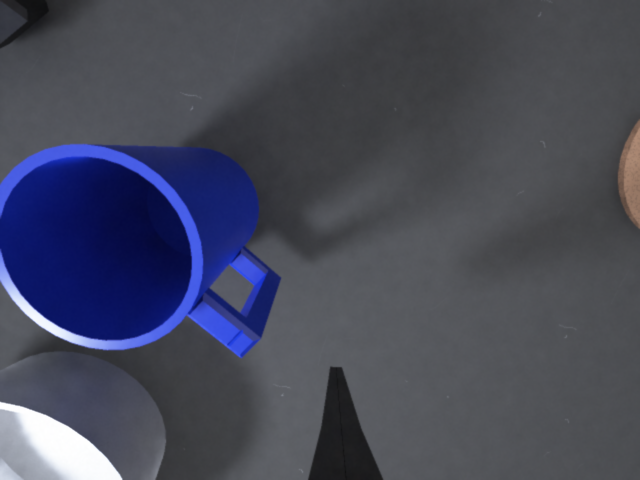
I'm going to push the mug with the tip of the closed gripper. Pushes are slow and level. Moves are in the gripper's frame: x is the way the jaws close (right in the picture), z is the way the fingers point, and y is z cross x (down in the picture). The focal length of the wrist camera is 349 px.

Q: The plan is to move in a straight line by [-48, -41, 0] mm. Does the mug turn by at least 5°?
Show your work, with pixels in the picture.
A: The push goes from [335, 378] to [232, 293].
In the picture, it goes mostly left.
The center of mass is at [181, 230]. Projected to the push's height, it's at [164, 239].
The push's line passes through the center of mass.
Pushing left, through the center of mass, slides it with almost no turn.
Answer: No.
